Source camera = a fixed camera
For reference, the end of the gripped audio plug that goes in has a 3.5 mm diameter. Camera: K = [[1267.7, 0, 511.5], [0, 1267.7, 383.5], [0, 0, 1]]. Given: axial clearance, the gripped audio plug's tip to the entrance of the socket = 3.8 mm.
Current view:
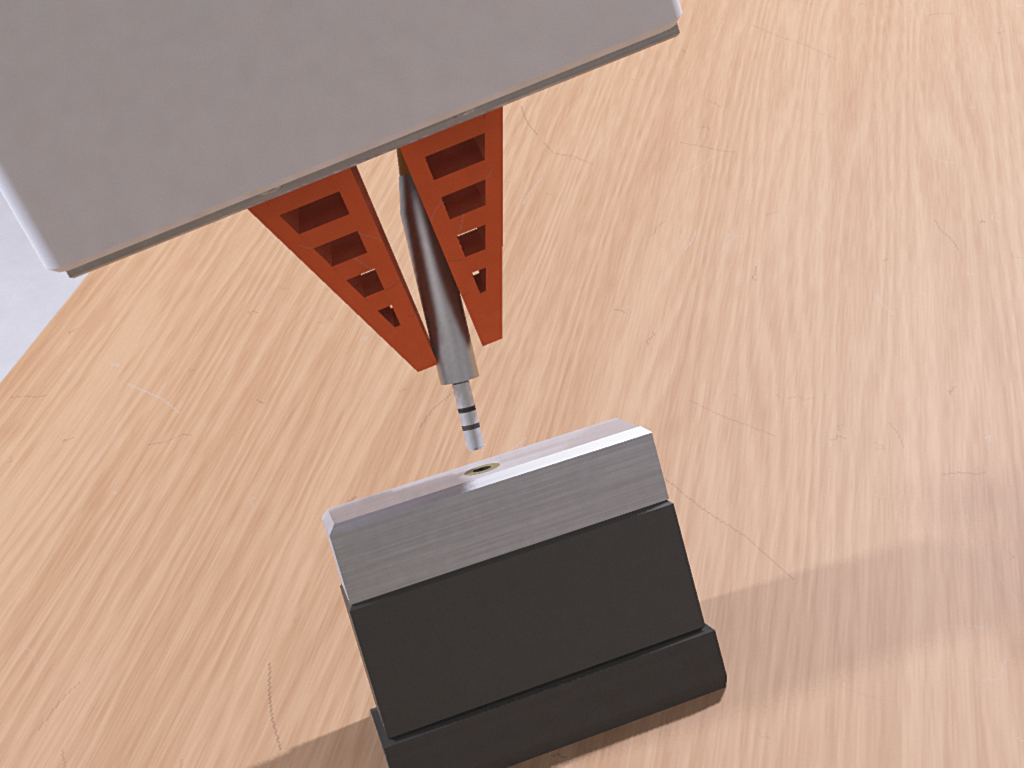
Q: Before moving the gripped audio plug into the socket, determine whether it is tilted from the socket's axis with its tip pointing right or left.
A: left

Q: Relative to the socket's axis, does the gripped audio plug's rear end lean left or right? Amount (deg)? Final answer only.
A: 2.5° right
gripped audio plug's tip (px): (476, 449)
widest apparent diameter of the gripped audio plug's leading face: 12 px
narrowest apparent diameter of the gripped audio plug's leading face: 2 px

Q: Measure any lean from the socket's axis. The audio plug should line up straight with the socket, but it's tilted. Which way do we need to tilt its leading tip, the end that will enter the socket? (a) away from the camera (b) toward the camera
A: a

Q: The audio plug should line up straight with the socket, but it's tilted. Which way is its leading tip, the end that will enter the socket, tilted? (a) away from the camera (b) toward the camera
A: b
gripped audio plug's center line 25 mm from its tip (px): (447, 325)
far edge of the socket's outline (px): (481, 467)
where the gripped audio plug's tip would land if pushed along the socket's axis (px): (481, 467)
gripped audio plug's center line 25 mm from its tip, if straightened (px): (441, 327)

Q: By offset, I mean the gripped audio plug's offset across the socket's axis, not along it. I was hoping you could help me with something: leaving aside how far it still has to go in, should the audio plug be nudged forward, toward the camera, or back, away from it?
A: forward

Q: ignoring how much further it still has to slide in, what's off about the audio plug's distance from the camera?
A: it's too far
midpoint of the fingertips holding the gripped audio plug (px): (457, 347)
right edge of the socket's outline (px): (491, 466)
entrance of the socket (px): (482, 469)
